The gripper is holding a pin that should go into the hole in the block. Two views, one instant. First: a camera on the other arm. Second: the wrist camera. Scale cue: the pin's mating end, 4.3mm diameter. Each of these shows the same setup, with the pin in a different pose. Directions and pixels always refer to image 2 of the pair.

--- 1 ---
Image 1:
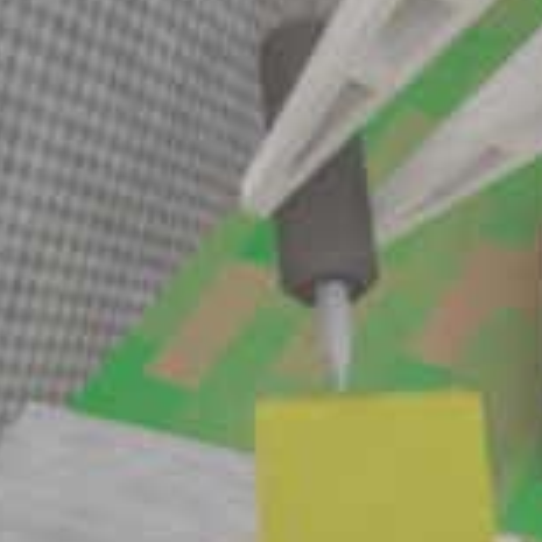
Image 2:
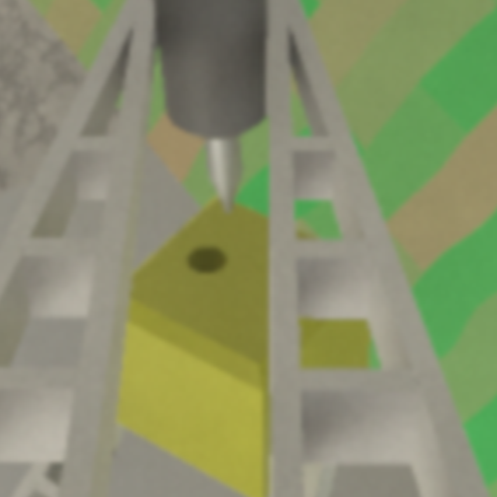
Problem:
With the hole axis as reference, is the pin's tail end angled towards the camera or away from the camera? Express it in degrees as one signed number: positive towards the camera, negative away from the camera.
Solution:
0
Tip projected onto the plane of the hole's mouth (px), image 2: (229, 257)

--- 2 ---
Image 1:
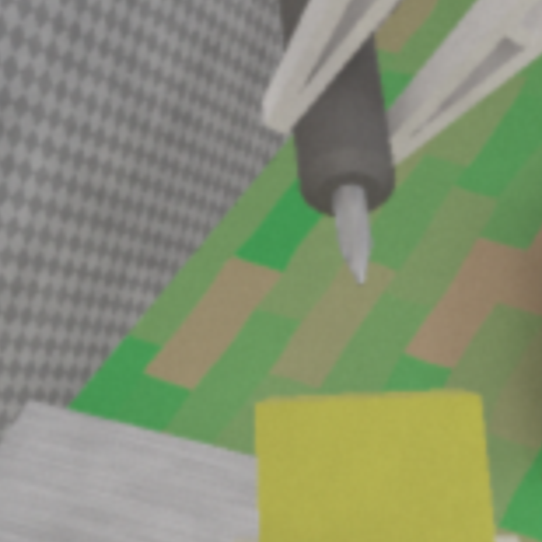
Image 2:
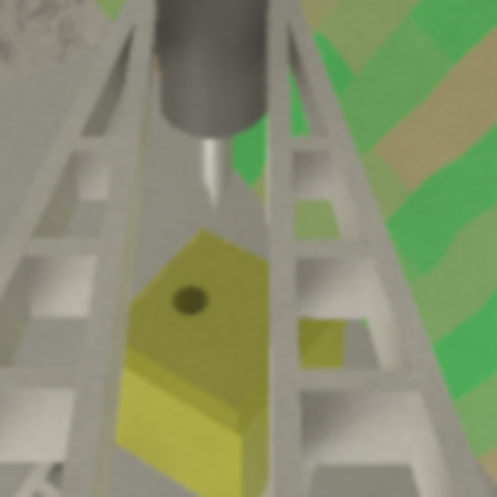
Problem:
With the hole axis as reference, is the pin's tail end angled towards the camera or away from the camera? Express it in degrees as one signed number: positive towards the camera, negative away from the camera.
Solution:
-5
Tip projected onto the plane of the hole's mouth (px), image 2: (219, 320)

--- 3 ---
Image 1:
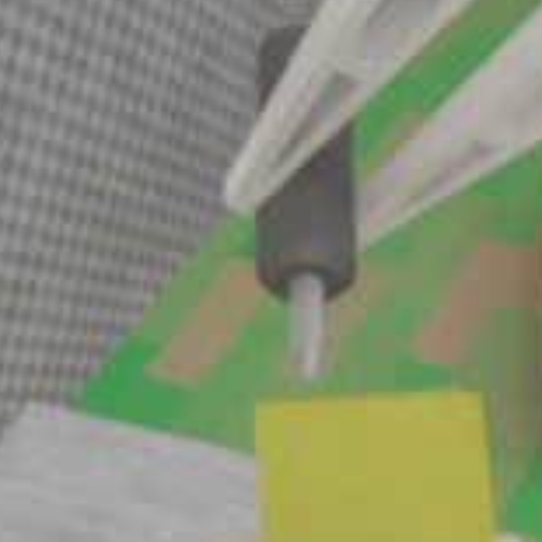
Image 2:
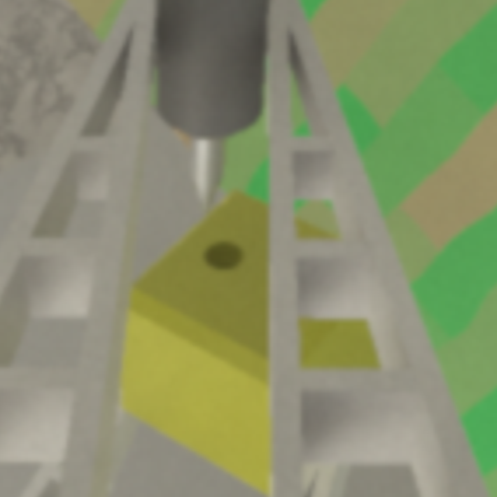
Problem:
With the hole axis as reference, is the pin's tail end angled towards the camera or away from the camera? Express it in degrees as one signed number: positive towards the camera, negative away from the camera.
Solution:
-1
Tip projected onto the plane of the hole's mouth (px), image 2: (206, 255)
